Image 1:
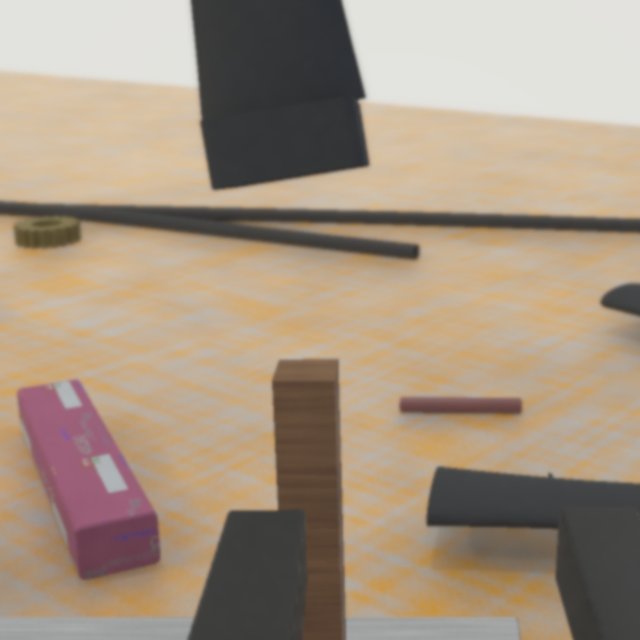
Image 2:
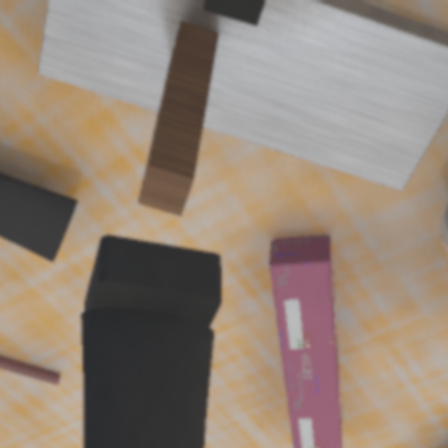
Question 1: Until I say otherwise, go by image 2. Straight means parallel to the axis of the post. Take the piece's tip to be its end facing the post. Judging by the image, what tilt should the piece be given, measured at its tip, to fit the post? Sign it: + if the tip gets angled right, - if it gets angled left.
8°
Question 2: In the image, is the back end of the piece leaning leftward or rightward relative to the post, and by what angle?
Rightward, 8°
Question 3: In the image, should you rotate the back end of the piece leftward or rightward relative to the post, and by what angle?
Leftward, 8°
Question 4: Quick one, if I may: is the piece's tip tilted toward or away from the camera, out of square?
Toward
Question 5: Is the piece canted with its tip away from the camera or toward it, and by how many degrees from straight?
Tip toward the camera, 11°
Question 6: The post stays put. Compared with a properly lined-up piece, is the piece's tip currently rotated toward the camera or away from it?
The tip is rotated 11° toward the camera.
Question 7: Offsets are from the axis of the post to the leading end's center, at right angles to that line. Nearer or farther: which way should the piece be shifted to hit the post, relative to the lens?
Farther
